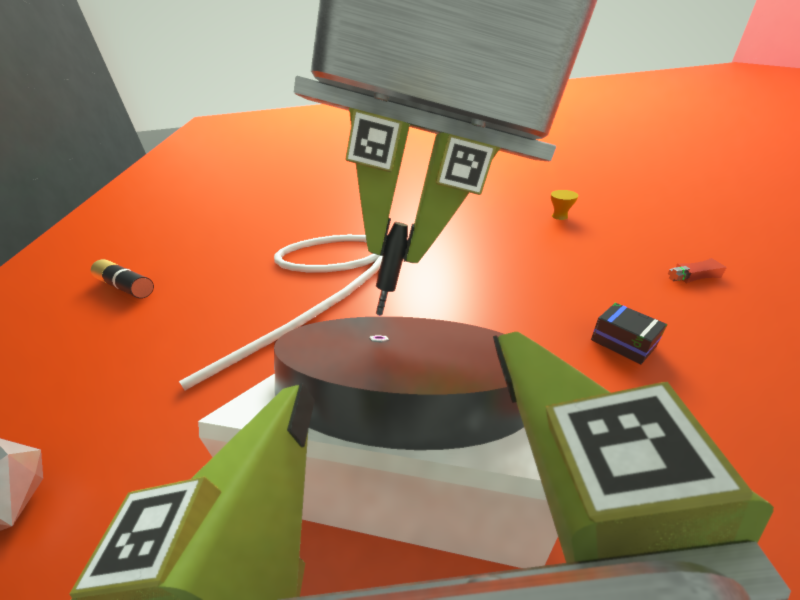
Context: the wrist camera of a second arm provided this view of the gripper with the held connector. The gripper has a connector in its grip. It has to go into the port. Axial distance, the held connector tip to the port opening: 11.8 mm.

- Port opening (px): (379, 337)
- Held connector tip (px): (378, 314)
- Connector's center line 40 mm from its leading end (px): (398, 233)
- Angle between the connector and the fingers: 0.0°
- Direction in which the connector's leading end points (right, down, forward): [-0.23, 0.89, 0.39]
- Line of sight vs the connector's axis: 65.5°
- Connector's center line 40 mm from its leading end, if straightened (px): (382, 228)
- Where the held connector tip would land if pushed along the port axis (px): (378, 338)
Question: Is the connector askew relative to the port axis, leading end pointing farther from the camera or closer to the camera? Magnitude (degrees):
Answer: Farther, 13.4°
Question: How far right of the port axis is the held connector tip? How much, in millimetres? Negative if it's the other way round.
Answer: -0.6
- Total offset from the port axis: 1.9 mm
